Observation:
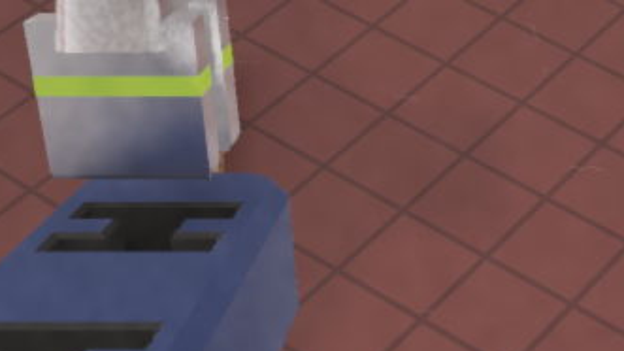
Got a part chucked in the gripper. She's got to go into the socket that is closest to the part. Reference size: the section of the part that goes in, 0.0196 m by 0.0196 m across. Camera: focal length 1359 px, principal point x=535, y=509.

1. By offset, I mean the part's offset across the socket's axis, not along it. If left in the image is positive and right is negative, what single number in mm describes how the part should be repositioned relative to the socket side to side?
+1.9 mm
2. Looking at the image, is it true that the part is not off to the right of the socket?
No
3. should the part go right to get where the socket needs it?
no
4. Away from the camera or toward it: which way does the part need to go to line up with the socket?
toward
